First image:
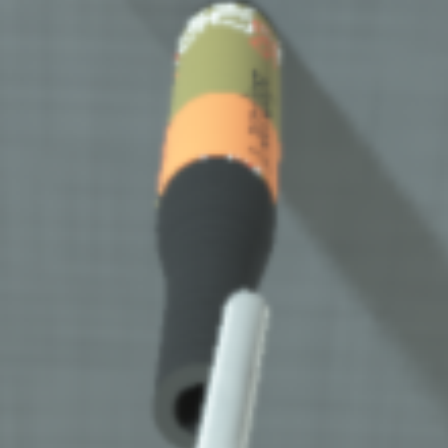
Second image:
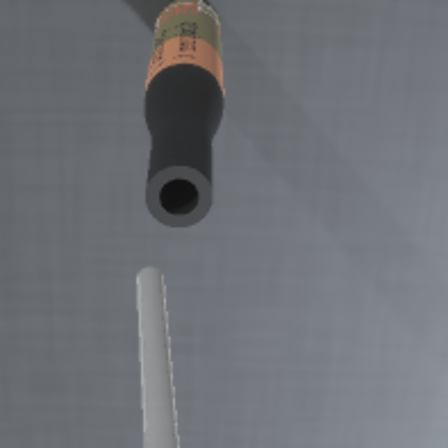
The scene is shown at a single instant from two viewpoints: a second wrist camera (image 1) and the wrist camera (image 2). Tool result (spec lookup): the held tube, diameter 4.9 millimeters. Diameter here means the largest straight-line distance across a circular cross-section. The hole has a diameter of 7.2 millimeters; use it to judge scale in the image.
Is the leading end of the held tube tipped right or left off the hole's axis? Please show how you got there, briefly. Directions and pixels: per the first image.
Leading end at [247, 311]
20 mm back along its center line: [232, 394]
If it were straight, that would be at [243, 393]
The difference has a component of 11.6 px left
At about 9.27 px/mm, that's 11.6 / 9.27 = 1.3 mm
Its tail end leans asin(1.3 / 20) = 4° that way, so its leading end points right
Final answer: Right
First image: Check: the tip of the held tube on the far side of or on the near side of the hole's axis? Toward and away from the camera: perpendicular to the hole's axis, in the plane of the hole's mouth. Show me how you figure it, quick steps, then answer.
The first image: leading end at [247, 311], hole at [201, 409]
The second image: leading end at [150, 279], hole at [179, 197]
Let g be the gap along the axis, d the offset away from the first image's camera, and s the offset to the right in the first image
s ≈ 4.7 mm
In the first image it looks -11.5 mm out along the axis: 0.47 g + 0.88 d - 0.02 s = -11.5
In the second image it looks 15.3 mm out along the axis: 0.37 g - 0.93 d + 0.01 s = 15.3
Solving: g = 3.7 mm, d = -14.9 mm
Final answer: Near side
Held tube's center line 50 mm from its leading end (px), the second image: [159, 419]
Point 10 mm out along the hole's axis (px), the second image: [178, 218]
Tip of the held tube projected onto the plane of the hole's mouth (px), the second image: [150, 270]
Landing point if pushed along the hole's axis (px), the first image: [247, 297]
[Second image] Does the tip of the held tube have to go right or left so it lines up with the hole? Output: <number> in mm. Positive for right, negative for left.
4.2
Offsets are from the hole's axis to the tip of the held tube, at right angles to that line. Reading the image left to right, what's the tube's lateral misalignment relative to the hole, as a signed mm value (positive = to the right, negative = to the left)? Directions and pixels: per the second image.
-4.2 mm
